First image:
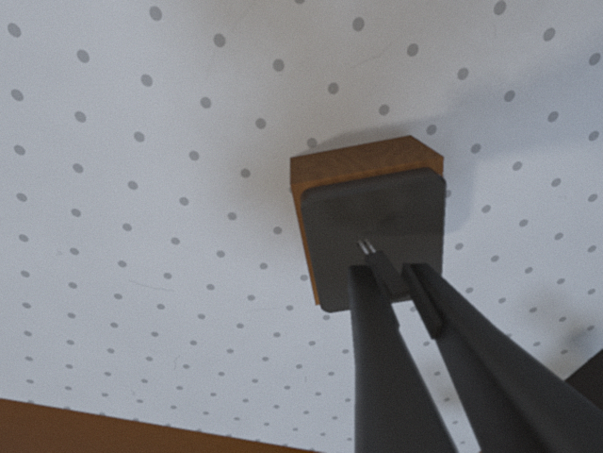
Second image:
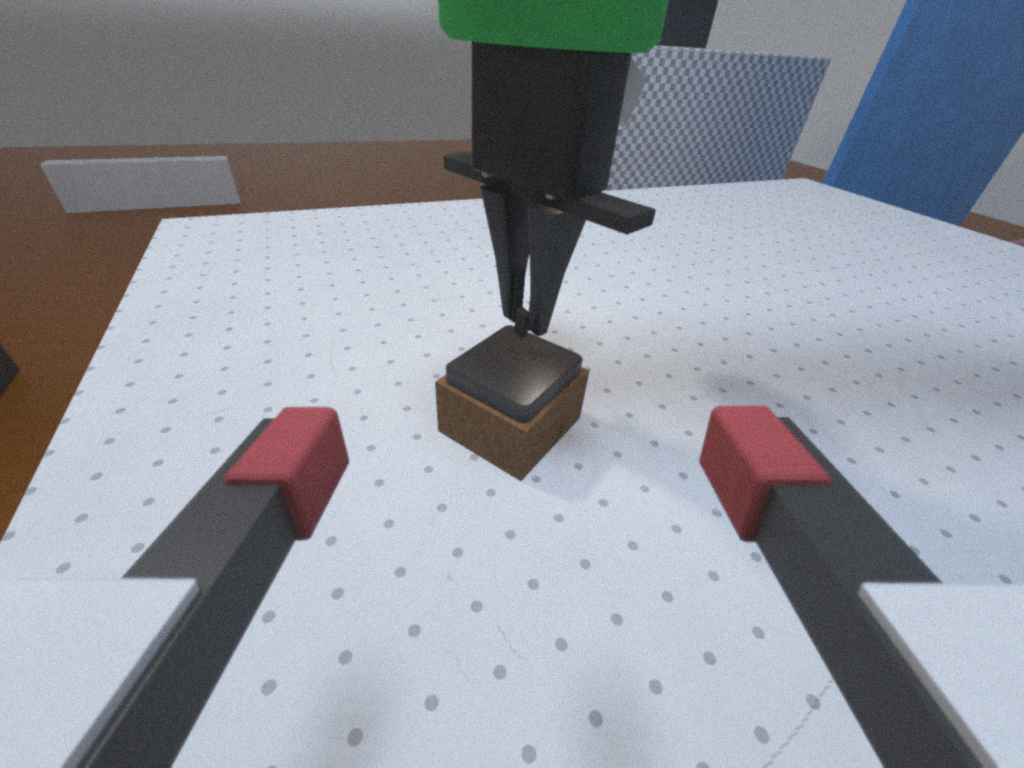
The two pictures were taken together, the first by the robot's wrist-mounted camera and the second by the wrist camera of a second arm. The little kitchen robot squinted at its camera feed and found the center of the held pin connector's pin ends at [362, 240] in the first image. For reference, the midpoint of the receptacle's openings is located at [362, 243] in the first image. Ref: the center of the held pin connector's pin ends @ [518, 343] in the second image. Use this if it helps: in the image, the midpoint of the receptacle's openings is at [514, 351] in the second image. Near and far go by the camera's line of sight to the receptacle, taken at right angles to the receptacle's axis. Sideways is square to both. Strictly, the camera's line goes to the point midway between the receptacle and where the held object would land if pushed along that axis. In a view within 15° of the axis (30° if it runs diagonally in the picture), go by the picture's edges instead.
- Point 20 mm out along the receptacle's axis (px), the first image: [375, 278]
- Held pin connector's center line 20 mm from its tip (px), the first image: [392, 284]
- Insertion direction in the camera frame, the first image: [-0.03, -0.48, 0.88]
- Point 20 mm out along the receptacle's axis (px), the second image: [516, 316]
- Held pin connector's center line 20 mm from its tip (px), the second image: [522, 317]
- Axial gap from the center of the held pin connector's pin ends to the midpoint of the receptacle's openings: 3.2 mm
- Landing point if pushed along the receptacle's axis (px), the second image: [517, 348]
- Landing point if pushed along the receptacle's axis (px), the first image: [360, 235]

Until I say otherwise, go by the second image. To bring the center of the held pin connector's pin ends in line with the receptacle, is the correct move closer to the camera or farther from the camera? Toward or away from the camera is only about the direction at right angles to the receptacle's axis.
Closer

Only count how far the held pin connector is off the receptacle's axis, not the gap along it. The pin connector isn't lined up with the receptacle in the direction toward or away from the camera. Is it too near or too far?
Too far

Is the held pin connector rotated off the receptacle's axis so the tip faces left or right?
Left

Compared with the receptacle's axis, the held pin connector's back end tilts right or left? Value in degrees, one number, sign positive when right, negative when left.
3.5

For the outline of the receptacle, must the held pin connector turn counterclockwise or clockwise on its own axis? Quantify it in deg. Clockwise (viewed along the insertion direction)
Unclear from this view: probably between 14.0° clockwise and 14.0° counterclockwise. A closer look or another angle would help.

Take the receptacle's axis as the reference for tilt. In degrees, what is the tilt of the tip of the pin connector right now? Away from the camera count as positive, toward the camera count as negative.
+19.9°
